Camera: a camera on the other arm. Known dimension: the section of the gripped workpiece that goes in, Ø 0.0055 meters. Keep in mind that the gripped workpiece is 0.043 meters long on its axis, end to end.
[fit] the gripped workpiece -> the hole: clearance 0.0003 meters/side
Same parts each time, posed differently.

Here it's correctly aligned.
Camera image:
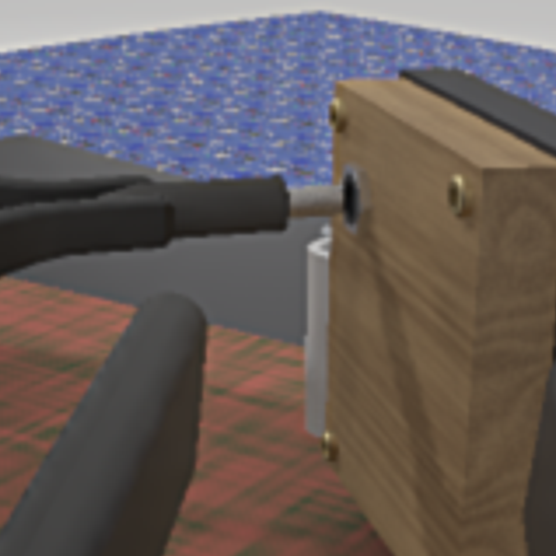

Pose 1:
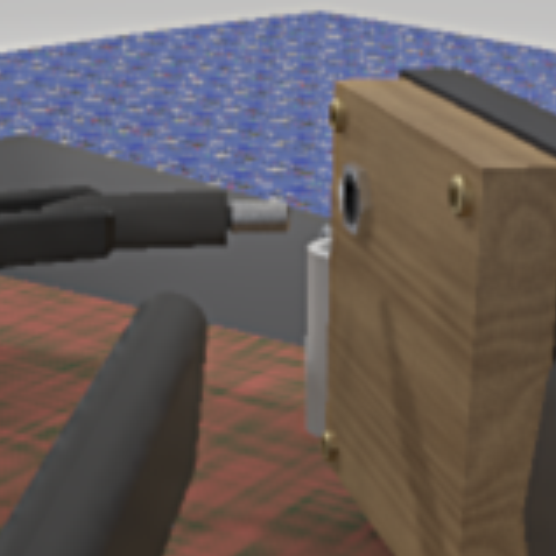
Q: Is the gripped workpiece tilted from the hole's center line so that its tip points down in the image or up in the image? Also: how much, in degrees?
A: 2° down
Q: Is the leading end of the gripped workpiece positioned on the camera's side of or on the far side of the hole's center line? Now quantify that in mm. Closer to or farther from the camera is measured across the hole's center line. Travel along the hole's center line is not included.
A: 0.7 mm to the far side
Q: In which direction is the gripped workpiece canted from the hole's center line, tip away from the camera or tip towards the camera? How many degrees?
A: 12° towards
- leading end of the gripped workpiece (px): [290, 215]

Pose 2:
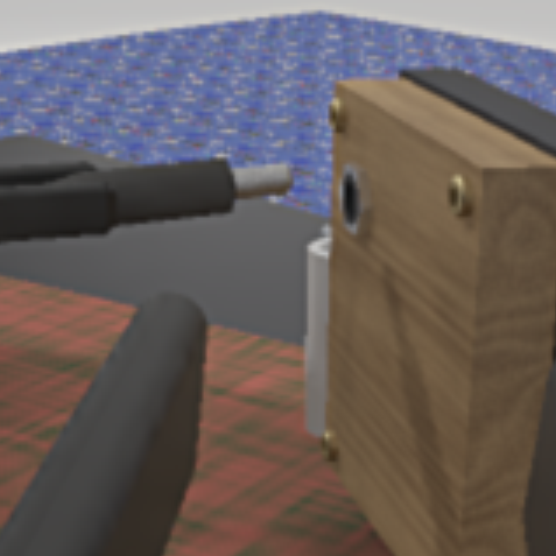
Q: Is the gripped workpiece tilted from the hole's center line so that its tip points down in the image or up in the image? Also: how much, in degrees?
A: 2° up
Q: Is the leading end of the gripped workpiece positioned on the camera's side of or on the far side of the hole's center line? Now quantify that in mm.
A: 1.4 mm to the camera's side
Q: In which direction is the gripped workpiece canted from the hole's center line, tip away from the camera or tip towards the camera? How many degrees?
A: 3° towards
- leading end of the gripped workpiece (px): [290, 178]

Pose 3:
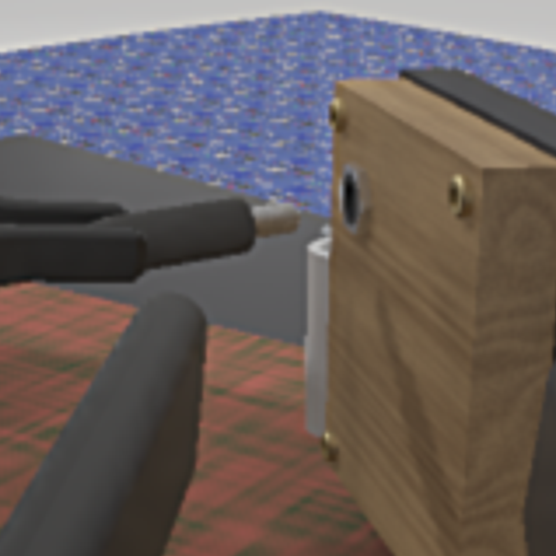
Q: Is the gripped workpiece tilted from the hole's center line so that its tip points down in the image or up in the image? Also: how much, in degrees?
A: 4° up
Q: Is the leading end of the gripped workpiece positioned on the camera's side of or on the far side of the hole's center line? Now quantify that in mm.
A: 2.7 mm to the far side
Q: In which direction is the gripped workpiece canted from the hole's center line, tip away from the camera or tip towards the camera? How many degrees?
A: 18° away
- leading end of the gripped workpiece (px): [294, 217]

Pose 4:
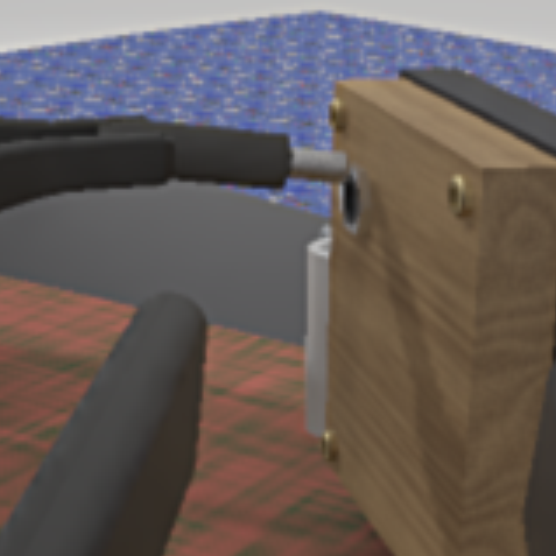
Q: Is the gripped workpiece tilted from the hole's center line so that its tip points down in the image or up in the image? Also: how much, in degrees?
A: 9° down
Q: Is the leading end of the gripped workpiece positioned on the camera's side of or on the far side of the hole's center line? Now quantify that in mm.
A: 4.7 mm to the camera's side
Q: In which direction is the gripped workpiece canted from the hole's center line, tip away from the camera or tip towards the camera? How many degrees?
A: 4° towards
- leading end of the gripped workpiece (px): [347, 169]

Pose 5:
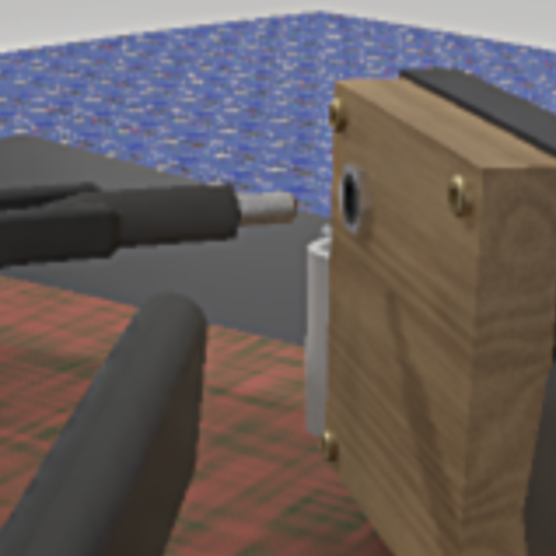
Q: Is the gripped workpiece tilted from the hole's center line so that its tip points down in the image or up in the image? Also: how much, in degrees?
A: 0°
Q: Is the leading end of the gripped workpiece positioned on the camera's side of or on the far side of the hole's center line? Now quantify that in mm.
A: 2.3 mm to the camera's side
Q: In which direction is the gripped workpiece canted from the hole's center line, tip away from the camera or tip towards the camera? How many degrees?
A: 0°
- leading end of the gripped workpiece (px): [294, 207]

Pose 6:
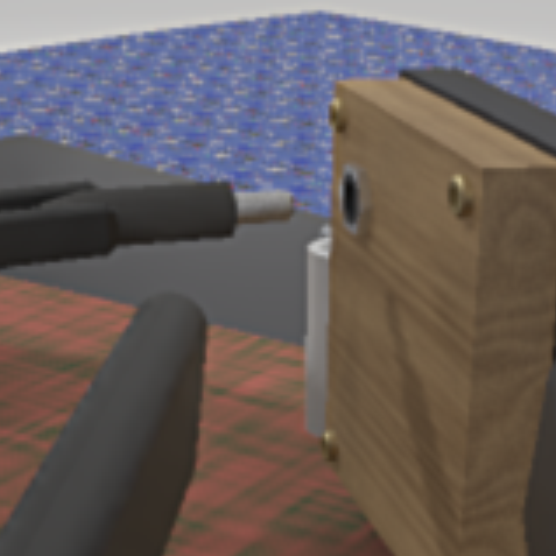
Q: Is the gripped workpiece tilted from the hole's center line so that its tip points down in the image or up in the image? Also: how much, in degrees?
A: 0°
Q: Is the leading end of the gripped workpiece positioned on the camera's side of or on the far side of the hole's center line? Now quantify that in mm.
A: 1.7 mm to the camera's side
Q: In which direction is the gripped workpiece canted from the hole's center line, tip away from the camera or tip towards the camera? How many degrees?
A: 0°
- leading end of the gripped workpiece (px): [291, 205]
